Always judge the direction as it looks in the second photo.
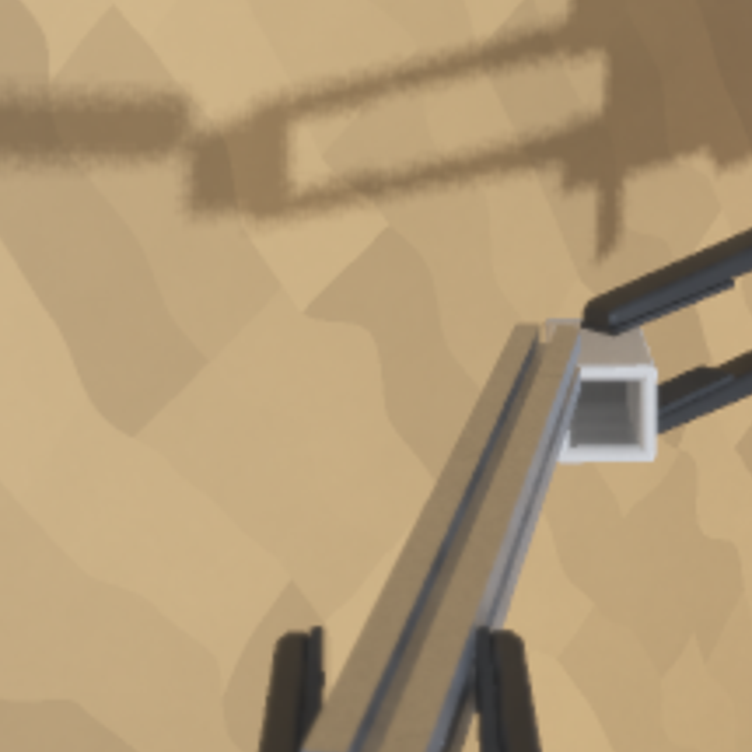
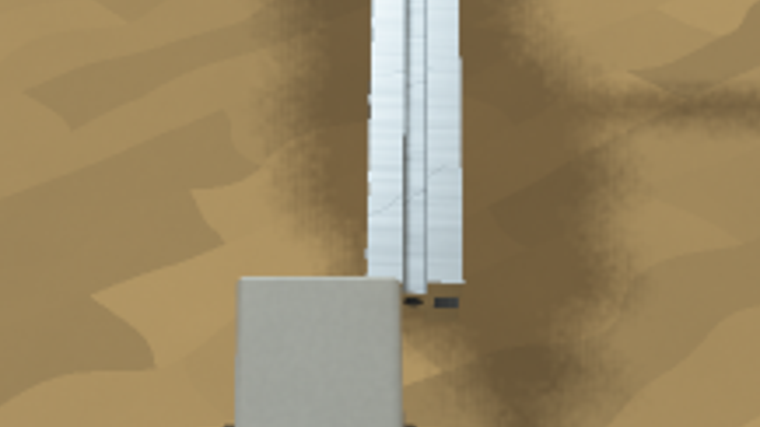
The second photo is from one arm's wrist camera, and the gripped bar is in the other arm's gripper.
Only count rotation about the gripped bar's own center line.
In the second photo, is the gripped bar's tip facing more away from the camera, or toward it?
Toward
